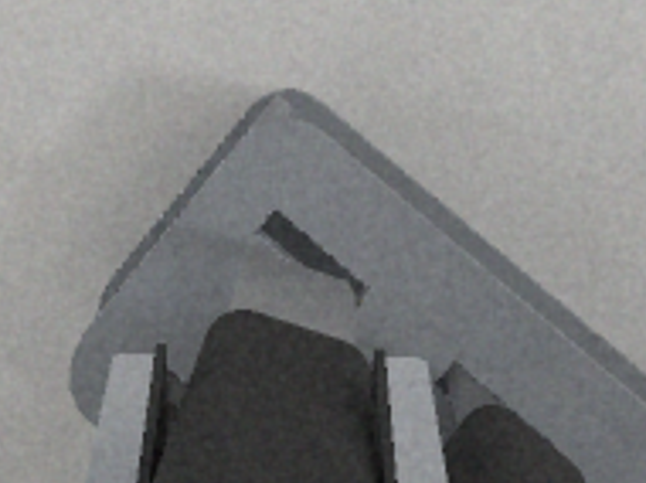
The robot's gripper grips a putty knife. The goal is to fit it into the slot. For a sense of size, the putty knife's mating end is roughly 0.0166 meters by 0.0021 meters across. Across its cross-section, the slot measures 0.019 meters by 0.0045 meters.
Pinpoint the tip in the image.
(300, 269)
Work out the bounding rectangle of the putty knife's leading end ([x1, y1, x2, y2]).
[253, 250, 347, 287]
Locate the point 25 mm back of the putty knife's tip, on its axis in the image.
(291, 328)
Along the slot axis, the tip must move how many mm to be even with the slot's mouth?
6.9 mm
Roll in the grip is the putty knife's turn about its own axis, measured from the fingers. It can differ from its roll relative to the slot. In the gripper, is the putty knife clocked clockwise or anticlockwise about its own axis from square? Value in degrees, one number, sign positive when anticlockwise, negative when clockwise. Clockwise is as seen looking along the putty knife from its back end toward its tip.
-15.3
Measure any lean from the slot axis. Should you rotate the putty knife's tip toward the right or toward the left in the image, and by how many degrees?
Toward the left, 2.3°
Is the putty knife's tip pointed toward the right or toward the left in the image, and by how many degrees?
Toward the right, 2.3°
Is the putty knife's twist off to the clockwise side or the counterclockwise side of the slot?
counterclockwise
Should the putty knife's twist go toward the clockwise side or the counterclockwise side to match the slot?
clockwise
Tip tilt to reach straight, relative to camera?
1.7° toward the camera.
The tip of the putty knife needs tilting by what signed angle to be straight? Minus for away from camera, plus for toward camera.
+1.7°
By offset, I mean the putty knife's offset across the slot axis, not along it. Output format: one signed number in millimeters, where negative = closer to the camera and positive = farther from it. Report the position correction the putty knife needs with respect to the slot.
1.0
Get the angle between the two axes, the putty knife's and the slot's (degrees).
2.8
